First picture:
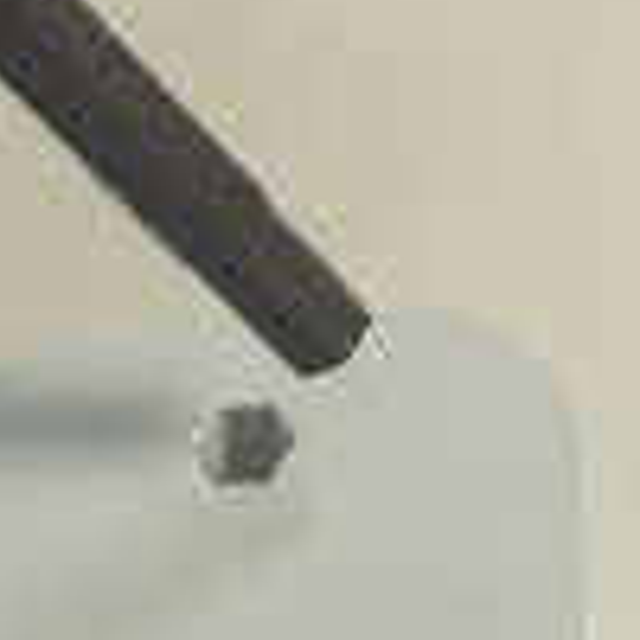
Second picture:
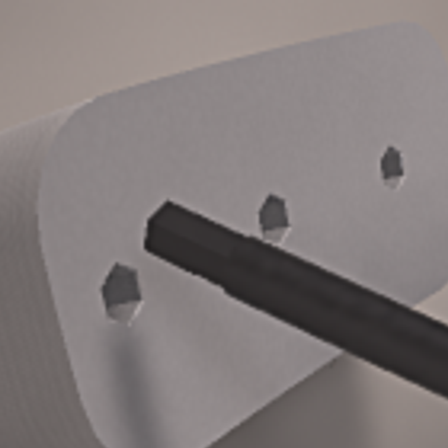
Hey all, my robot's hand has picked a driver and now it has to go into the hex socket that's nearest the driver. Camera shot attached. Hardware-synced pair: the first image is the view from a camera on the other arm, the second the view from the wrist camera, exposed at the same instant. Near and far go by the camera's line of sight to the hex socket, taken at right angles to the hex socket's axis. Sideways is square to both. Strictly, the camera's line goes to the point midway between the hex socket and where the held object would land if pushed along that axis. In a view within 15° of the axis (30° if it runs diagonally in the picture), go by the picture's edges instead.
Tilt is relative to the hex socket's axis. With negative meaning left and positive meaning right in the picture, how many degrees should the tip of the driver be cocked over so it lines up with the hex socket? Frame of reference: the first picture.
-27°
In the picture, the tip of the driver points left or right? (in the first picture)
right
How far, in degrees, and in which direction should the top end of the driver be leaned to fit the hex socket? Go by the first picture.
27° to the right
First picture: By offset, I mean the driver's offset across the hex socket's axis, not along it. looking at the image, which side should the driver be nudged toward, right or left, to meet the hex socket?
left
